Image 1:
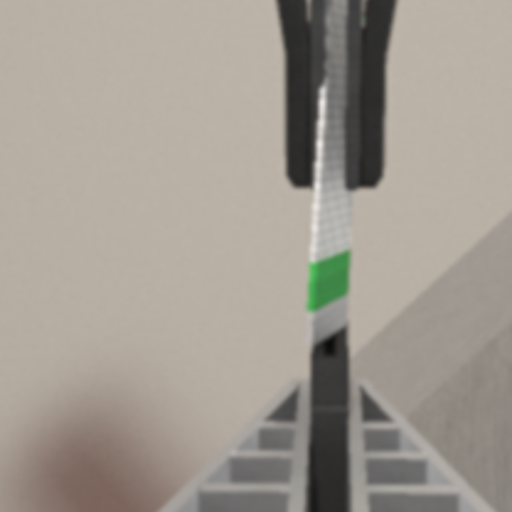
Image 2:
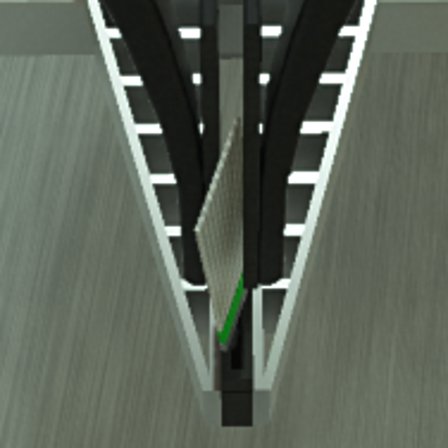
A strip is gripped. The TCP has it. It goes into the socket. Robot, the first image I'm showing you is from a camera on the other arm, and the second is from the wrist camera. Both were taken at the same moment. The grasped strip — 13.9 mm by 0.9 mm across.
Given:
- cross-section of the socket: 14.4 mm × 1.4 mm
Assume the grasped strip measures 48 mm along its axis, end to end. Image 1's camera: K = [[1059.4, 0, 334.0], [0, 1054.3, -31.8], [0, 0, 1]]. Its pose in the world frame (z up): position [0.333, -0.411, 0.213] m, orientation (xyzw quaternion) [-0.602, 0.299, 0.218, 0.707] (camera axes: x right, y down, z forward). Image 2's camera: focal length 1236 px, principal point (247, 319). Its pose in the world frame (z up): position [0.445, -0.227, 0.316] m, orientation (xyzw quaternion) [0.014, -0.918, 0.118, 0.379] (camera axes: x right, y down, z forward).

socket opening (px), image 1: (330, 336)
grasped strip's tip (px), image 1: (326, 334)
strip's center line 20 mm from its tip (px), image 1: (335, 176)
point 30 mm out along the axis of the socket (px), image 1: (332, 104)
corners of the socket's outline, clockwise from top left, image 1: (325, 319), (335, 319), (335, 355), (324, 355)
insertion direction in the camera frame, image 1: [-0.01, 1.00, -0.03]
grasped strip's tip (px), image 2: (239, 306)
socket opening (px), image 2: (236, 321)
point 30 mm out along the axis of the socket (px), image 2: (235, 229)
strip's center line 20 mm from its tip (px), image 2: (231, 260)
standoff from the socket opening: 0.09 cm
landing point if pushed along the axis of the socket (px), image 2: (239, 308)
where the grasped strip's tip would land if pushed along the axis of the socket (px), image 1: (326, 341)
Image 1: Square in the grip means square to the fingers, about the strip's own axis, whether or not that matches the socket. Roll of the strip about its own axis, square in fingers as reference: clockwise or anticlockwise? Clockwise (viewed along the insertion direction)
clockwise
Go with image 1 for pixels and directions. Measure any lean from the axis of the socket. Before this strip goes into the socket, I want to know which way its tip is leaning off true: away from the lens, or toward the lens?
Toward the lens
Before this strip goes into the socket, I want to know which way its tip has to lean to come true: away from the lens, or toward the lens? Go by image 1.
Away from the lens
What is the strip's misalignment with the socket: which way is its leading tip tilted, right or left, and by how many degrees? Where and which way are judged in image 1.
Left, 3 degrees
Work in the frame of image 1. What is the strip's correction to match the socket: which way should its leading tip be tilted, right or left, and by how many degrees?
Right, 3 degrees
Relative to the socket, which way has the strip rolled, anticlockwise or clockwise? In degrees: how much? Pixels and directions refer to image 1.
19 degrees clockwise
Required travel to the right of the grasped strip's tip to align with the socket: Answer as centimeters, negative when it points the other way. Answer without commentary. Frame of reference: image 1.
0.04
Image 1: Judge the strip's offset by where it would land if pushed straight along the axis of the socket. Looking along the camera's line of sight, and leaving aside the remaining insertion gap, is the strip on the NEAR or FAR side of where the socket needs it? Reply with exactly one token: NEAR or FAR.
NEAR
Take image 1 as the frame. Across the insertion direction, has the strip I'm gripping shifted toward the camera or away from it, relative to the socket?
It has shifted toward the camera.
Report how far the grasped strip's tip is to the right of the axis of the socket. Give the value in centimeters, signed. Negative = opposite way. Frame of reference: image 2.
0.04
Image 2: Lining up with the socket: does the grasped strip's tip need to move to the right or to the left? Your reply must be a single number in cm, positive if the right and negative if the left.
-0.04
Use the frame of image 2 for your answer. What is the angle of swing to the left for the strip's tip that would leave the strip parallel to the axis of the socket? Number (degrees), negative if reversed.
3
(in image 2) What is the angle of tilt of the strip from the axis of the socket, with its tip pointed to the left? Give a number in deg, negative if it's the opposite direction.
-3
